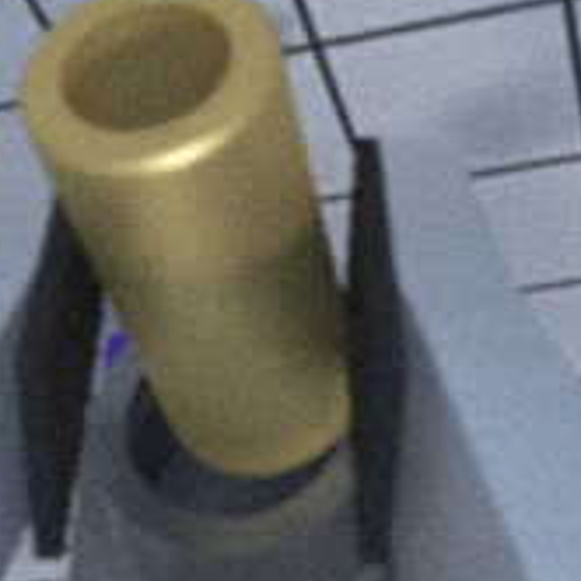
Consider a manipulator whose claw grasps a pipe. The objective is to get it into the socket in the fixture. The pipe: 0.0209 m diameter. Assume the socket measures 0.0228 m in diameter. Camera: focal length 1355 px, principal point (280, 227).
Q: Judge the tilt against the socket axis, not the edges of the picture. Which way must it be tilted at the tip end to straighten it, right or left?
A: left
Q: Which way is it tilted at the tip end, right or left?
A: right
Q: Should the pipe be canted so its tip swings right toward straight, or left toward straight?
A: Left
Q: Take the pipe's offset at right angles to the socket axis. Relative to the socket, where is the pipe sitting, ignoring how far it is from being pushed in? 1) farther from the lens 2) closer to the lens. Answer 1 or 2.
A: 1
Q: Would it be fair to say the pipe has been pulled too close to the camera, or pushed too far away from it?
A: pushed
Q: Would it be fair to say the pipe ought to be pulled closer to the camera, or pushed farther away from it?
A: pulled
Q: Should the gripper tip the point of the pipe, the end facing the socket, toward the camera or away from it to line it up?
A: Away from it
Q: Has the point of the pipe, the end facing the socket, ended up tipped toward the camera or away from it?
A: Toward the camera
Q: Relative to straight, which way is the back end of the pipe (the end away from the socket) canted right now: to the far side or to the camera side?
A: Far side
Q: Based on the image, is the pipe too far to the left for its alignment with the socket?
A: No
